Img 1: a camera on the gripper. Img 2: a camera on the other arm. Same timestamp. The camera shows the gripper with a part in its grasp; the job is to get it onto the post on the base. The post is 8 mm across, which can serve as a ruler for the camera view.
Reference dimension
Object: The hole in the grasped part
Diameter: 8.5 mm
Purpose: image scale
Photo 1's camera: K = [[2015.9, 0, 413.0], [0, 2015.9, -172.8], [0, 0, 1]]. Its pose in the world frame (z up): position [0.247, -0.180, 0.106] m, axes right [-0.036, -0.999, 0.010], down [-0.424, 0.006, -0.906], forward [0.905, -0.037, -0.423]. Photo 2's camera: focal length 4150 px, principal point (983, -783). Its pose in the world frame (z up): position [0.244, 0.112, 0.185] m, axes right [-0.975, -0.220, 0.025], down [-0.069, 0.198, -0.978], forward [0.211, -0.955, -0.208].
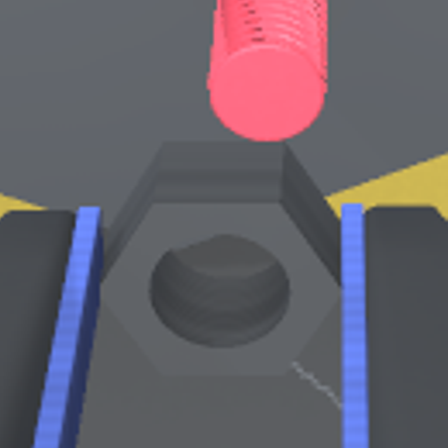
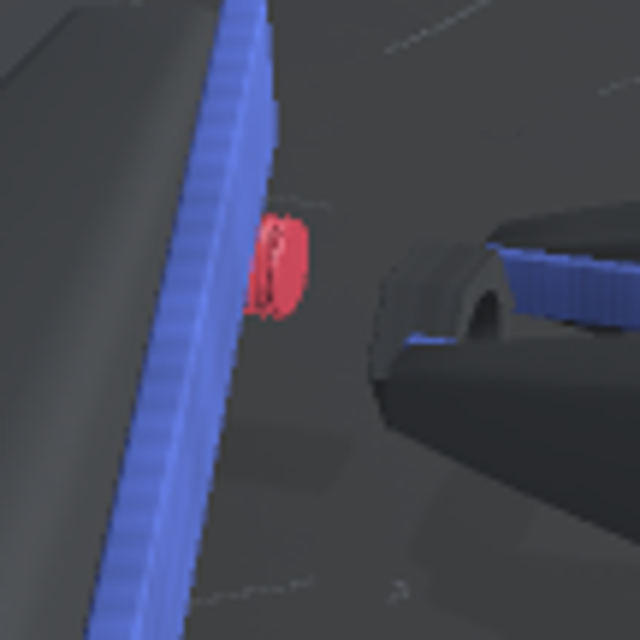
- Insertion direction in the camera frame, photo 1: [-0.04, -0.42, 0.91]

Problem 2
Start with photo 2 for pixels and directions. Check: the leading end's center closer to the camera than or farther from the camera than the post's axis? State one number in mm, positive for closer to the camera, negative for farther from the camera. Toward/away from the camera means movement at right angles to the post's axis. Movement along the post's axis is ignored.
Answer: 0.5
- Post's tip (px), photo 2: (291, 268)
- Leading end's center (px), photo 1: (227, 223)
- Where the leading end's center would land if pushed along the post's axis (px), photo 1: (234, 134)
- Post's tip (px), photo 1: (267, 94)
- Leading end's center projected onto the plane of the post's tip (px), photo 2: (281, 317)
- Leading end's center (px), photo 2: (400, 333)
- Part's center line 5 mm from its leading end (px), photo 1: (222, 273)

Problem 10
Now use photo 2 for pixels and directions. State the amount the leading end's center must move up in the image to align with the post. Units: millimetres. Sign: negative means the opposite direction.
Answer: 3.8
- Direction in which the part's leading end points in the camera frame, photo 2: [-0.97, -0.07, 0.23]
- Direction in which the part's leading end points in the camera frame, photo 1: [-0.01, -0.42, 0.91]
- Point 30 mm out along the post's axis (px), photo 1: (250, 399)

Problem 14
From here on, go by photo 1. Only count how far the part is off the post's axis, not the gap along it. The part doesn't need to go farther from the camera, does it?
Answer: No, it doesn't.

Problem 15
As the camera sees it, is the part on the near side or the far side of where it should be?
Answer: the far side
